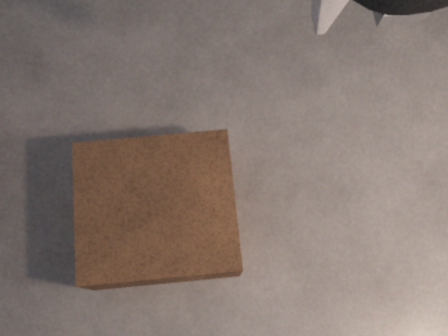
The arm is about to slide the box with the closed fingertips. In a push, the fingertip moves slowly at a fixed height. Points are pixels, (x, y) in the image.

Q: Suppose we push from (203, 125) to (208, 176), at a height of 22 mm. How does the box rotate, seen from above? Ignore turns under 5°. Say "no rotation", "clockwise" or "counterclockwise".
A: clockwise

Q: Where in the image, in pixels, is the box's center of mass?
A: (158, 212)

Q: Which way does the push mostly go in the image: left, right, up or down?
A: down
